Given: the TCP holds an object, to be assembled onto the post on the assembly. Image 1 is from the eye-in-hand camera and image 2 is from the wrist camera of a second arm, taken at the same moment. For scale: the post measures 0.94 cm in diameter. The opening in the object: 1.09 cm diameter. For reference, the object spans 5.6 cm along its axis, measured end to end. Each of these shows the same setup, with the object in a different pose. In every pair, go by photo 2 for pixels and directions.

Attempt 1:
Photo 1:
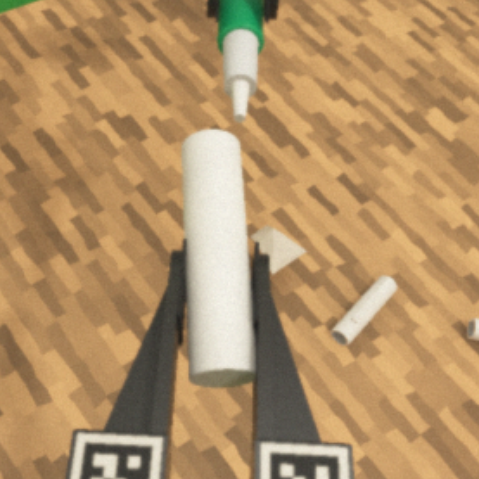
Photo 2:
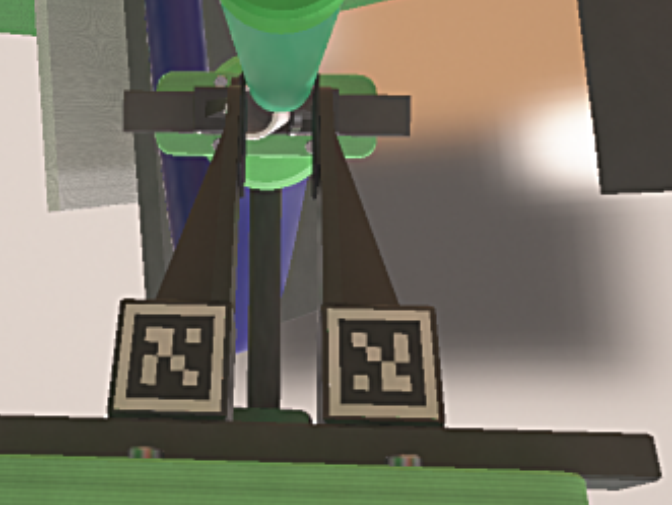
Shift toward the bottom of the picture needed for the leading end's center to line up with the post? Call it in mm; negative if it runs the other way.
-3
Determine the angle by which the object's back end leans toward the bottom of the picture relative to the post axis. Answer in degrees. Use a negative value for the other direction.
-7
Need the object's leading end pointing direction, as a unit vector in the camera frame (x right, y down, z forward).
[-0.11, 0.03, -0.99]

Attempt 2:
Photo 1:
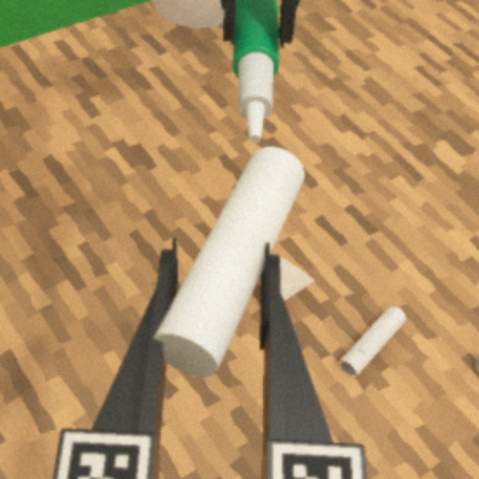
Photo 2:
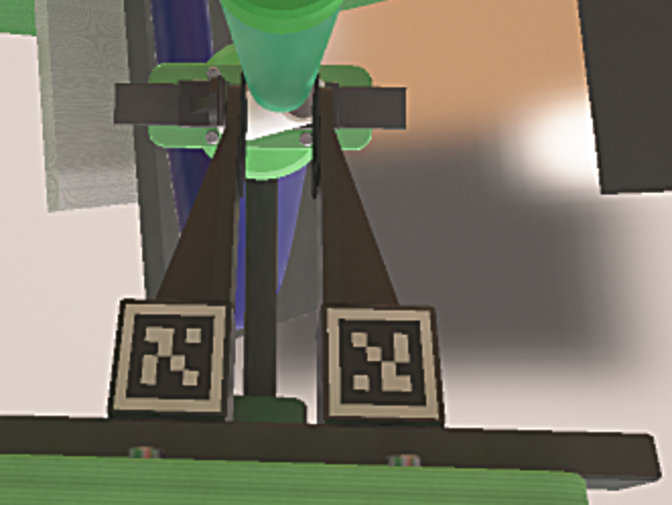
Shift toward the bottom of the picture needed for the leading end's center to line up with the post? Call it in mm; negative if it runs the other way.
+1
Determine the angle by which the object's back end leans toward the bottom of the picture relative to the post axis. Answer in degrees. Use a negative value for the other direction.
+2
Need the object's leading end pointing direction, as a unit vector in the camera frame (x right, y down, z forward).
[0.30, -0.12, -0.95]
